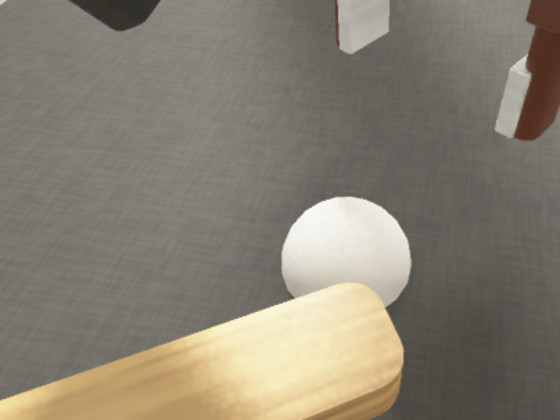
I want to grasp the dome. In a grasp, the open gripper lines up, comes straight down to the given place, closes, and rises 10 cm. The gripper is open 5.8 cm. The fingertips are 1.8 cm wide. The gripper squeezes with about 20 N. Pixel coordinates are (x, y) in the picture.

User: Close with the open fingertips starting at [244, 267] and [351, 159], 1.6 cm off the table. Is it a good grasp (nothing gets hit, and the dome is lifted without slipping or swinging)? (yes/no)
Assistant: no
